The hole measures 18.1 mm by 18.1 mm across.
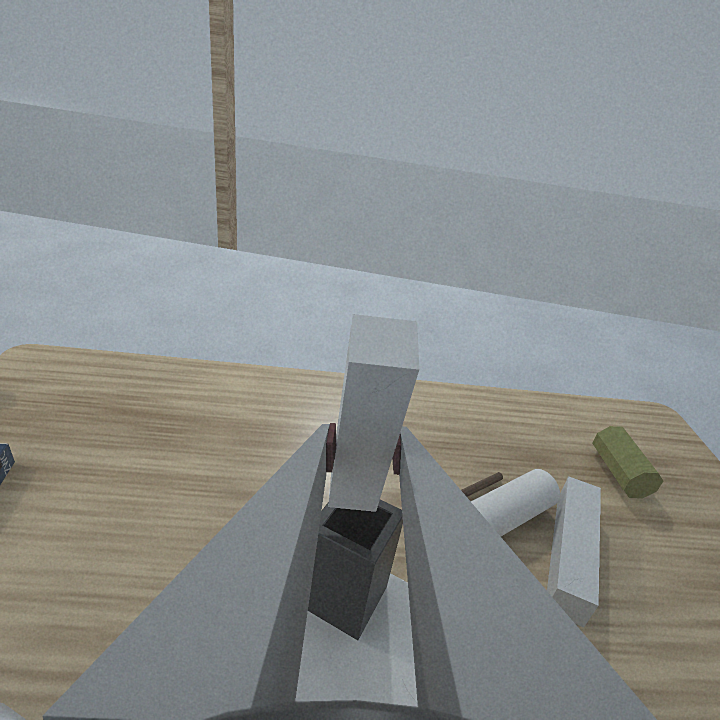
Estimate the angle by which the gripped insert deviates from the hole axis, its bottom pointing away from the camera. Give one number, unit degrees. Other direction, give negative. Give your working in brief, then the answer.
Bottom at [353, 487]
50 mm back along its center line: [372, 398]
If it were straight, that would be at [372, 367]
The difference has a component of 25.4 px toward the camera
At about 2.01 px/mm, that's 25.4 / 2.01 = 12.6 mm
Its top leans asin(12.6 / 50) = 15° that way, so its bottom points away from the camera
=> +15
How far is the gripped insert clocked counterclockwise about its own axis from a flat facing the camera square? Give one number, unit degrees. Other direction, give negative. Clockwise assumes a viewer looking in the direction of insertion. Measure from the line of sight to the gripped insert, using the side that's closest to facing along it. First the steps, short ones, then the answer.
Across its bottom, its midline runs from [330, 485] to [376, 489]
Square to the camera, that would run from [330, 482] to [376, 492]
So it's rolled about 8° counterclockwise
=> +8
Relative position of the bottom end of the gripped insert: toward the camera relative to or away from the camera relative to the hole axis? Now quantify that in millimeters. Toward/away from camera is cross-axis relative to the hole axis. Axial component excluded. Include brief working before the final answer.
Bottom at [353, 487], hole at [358, 519]
Gap along the axis ≈ 12.1 mm
Pushed straight in, it lands at [349, 511]
Its miss has a component of 6.3 px away from the camera
Scale that way ≈ 2.21 px/mm
Offset = 6.3 / 2.21 = 2.9 mm
=> Away, 2.9 mm
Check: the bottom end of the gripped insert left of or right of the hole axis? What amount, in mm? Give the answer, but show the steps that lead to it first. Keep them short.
Bottom at [353, 487], hole at [358, 519]
Gap along the axis ≈ 12.1 mm
Pushed straight in, it lands at [349, 511]
Its miss has a component of 10.0 px left
Scale that way ≈ 2.8 px/mm
Offset = 10.0 / 2.8 = 3.6 mm
=> Left, 3.6 mm
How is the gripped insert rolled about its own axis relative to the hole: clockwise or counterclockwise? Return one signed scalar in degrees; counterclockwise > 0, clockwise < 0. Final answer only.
+27
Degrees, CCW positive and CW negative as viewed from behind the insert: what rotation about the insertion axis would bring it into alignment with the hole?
-27°
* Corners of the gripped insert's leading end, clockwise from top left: [331, 464], [377, 469], [376, 511], [327, 507]
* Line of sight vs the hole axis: 40 degrees
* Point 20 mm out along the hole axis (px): [365, 479]
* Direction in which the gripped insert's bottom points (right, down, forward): [-0.11, 0.66, 0.74]
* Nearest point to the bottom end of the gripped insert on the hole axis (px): [362, 495]
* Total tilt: 15 degrees
